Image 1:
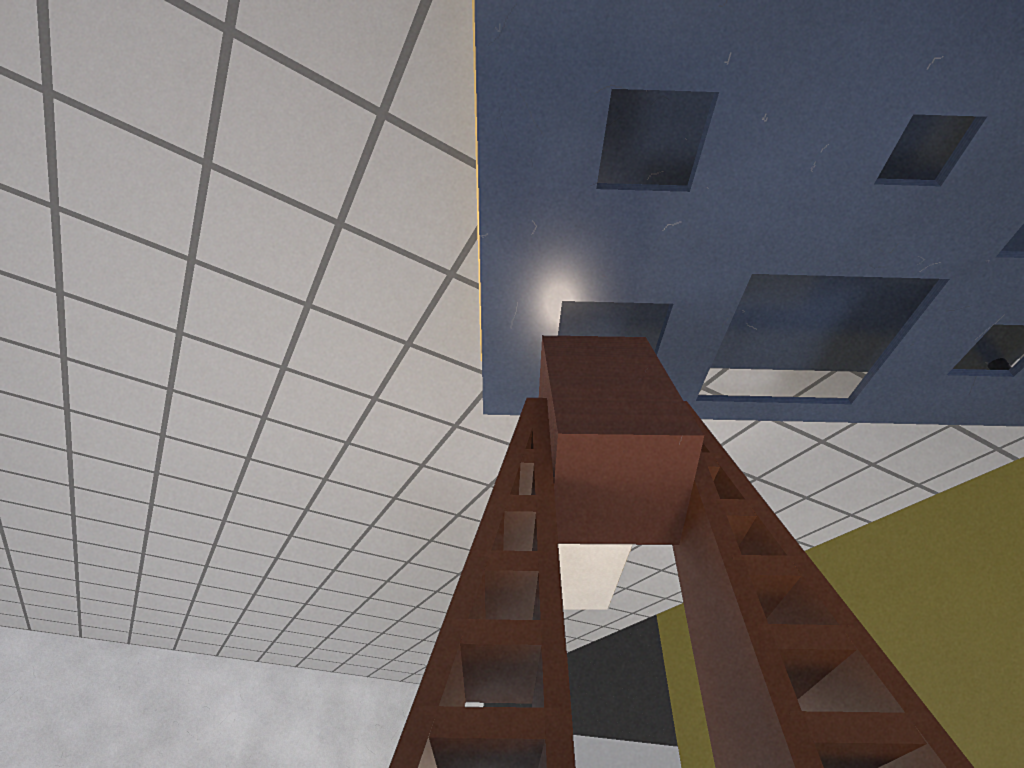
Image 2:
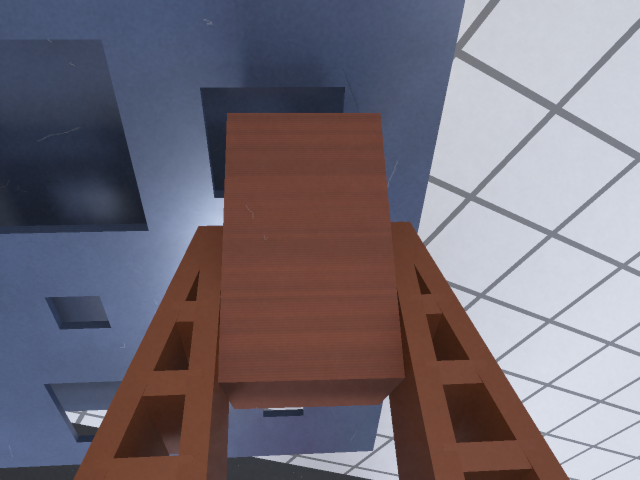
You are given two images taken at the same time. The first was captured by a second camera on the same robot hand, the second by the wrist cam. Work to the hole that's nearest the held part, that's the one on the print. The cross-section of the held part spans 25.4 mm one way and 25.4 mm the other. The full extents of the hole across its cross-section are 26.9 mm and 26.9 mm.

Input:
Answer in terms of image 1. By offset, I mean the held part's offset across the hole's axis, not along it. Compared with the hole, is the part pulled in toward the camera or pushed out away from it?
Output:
Pushed out
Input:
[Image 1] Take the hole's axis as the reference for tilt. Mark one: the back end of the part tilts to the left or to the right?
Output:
right
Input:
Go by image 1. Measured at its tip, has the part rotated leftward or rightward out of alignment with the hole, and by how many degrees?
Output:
Leftward, 5.5°
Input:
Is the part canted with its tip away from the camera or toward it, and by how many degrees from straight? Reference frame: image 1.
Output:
Tip away from the camera, 20.4°
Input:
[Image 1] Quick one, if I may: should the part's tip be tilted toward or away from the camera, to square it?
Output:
Toward
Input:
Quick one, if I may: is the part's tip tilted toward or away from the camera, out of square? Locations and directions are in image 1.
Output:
Away
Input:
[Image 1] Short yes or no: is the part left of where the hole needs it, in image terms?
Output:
Yes
